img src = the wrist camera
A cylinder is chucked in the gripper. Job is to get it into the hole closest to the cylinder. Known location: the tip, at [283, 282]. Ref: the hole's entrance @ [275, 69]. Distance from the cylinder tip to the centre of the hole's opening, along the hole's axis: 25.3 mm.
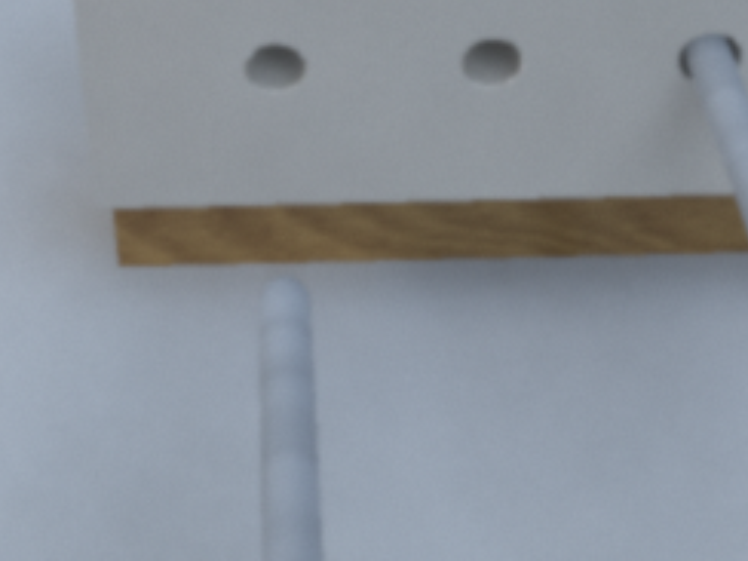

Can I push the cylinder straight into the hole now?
Yes. It's lined up and straight, so push it straight in.
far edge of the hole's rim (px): [275, 92]
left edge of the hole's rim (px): [244, 69]
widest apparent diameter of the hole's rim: 61 px
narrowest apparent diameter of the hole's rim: 46 px
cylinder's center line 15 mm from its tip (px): [289, 448]
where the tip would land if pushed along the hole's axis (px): [277, 68]
